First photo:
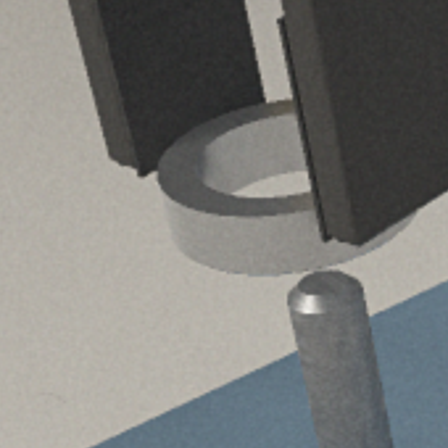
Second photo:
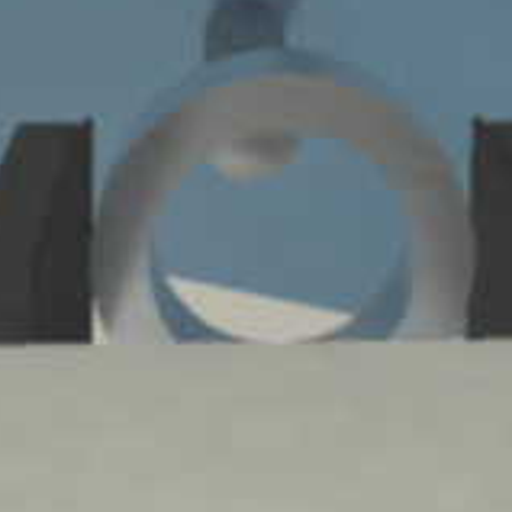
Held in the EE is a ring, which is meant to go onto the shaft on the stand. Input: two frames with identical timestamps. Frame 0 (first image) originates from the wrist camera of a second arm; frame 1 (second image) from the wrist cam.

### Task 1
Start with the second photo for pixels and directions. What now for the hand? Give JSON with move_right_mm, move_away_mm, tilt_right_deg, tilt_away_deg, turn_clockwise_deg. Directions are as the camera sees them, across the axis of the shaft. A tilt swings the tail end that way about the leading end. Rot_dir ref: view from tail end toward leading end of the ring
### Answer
{"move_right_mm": -1.6, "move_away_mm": -3.2, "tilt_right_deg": 0, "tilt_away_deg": 0, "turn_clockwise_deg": 0}
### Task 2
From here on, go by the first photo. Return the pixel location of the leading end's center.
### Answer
(297, 211)
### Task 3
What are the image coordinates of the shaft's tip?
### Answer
(322, 282)
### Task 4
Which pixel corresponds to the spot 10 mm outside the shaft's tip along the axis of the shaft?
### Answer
(307, 206)
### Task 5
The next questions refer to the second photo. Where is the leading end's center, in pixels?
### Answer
(279, 222)
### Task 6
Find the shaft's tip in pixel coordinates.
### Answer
(251, 135)
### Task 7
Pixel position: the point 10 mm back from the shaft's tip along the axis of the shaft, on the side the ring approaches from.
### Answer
(253, 178)
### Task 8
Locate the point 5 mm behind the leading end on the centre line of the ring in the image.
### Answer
(282, 249)
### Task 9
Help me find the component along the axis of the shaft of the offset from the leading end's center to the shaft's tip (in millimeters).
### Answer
11 mm
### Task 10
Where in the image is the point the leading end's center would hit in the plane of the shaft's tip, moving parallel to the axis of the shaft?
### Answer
(273, 170)
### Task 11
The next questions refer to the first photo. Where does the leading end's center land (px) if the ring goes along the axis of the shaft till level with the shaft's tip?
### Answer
(316, 299)
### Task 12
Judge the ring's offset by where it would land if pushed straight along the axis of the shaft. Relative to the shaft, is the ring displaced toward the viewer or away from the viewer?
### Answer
Toward the viewer
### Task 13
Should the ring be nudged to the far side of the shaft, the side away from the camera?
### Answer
Yes
